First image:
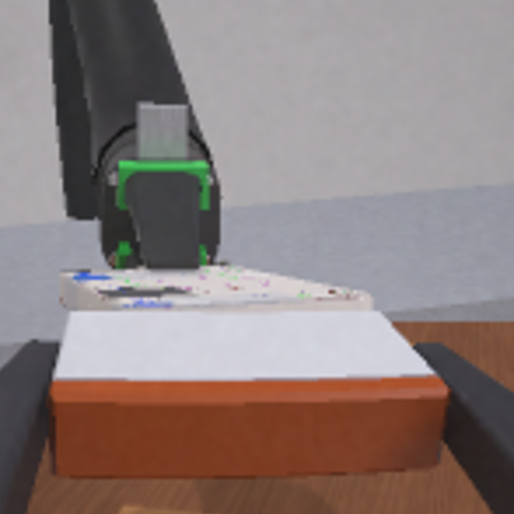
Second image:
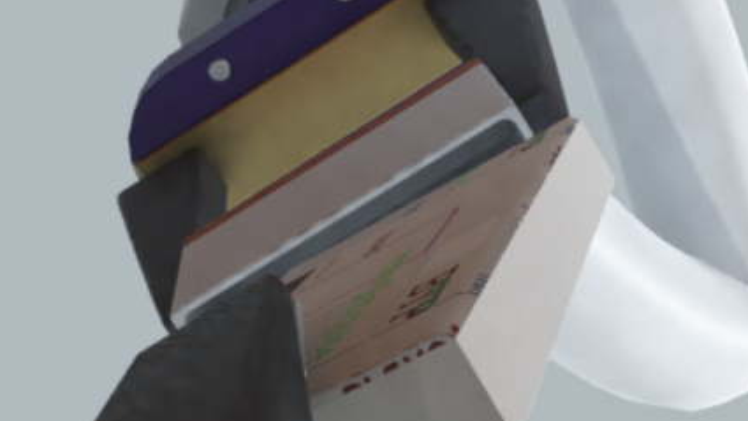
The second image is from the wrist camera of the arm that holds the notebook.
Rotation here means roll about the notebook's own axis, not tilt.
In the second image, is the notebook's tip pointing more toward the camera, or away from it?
Away

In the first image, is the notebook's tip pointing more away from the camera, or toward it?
Toward

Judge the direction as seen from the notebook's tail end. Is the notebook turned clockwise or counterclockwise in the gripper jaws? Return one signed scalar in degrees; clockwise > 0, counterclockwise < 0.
-1

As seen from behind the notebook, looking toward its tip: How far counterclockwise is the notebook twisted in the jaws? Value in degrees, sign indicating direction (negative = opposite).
1
